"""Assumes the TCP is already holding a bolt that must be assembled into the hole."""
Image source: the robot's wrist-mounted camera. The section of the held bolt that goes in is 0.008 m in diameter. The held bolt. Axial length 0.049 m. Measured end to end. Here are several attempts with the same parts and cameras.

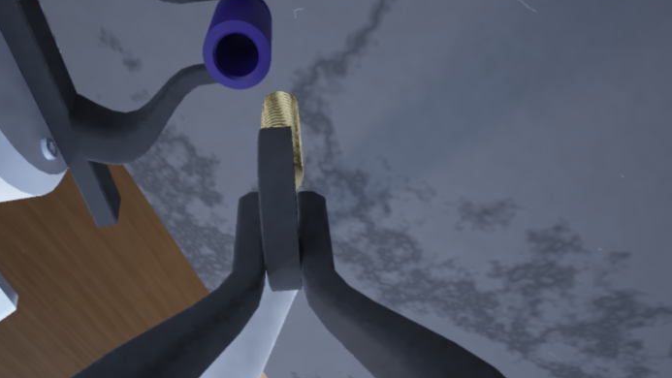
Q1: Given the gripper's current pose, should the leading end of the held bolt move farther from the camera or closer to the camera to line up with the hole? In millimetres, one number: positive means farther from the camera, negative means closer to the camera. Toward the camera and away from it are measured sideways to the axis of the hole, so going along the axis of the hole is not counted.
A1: -8.4
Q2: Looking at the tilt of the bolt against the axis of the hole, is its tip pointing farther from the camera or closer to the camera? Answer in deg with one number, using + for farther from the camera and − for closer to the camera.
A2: 0

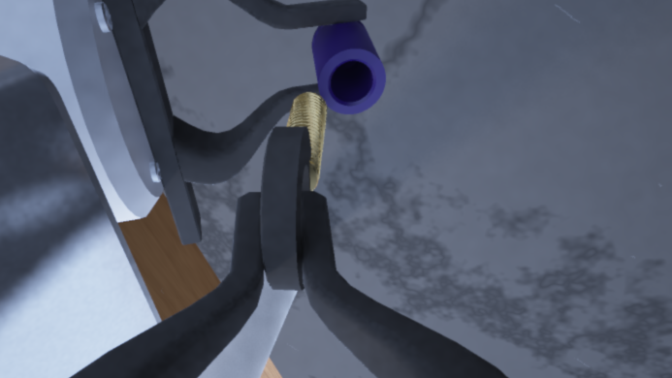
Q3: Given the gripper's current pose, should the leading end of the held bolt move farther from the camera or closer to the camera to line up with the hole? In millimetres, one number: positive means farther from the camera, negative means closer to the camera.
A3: -2.9
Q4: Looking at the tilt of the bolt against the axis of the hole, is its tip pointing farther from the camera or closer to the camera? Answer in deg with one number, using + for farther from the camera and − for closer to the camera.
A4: 3

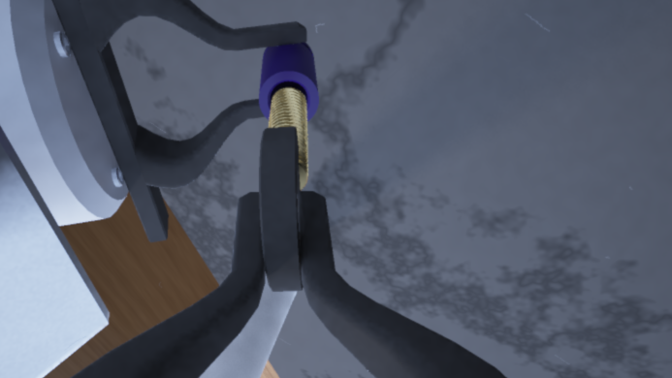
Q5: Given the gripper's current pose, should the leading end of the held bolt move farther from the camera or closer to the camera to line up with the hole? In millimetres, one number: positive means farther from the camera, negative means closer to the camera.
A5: 3.5
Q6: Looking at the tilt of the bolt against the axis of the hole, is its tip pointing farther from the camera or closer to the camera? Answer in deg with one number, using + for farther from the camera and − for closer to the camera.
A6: -1

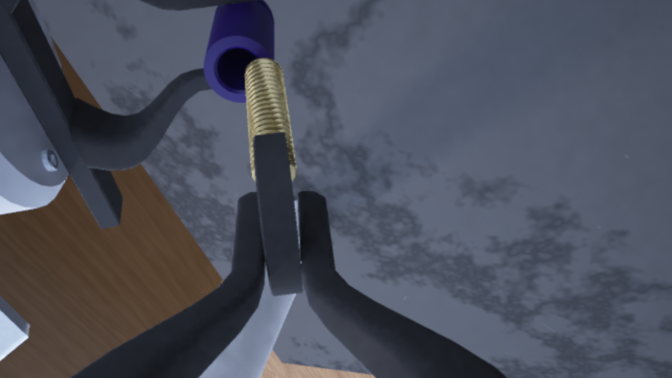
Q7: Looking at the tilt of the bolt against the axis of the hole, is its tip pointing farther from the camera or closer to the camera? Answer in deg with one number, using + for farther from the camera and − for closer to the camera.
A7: -9

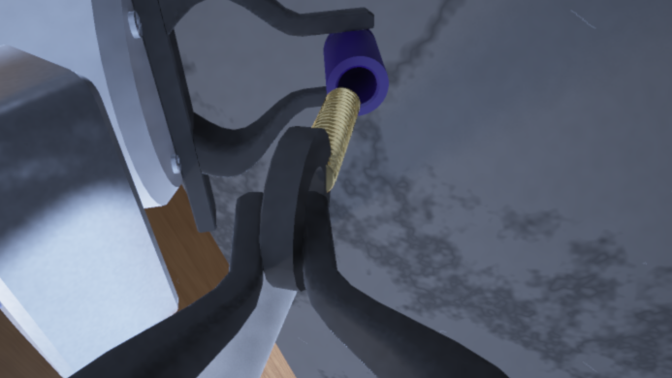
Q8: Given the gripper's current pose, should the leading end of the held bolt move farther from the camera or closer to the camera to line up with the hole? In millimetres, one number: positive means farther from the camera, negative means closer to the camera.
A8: 1.3

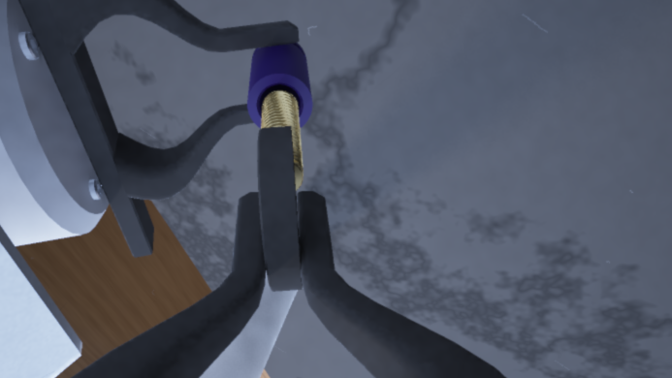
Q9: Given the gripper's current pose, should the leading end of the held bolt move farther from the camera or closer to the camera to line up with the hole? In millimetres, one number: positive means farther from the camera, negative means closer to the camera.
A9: 0.0
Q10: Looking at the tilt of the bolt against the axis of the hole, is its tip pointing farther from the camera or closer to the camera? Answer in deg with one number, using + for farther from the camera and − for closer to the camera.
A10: 0

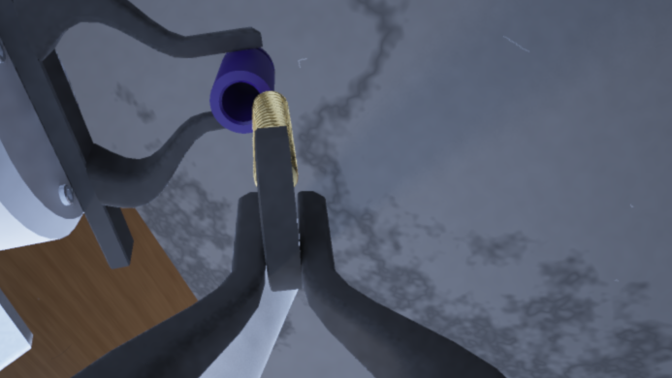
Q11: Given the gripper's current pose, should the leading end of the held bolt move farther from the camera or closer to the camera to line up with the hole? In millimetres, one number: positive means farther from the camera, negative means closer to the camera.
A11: 1.2
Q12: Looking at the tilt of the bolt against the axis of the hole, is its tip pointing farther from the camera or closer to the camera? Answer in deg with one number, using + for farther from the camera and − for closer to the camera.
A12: -5
